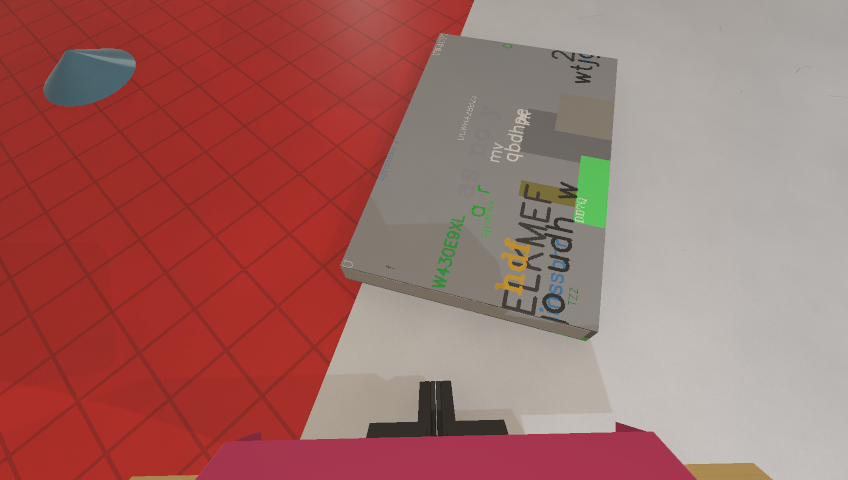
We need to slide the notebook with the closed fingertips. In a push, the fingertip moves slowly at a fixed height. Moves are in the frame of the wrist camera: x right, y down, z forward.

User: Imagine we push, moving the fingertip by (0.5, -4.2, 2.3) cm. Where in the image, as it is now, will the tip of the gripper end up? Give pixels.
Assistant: (447, 266)

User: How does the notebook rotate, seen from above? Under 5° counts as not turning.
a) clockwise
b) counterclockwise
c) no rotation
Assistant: c
